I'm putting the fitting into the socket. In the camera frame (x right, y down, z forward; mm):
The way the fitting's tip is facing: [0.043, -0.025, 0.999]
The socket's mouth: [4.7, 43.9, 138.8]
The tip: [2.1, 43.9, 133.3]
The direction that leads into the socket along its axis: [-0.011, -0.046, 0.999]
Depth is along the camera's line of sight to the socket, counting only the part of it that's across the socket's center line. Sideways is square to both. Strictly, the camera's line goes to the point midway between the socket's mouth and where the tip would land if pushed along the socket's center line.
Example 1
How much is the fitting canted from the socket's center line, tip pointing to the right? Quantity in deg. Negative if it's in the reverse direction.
3.0

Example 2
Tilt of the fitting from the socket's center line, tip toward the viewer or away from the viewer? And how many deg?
away, 1.5°

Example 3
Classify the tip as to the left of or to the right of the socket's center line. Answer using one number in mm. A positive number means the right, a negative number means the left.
-3
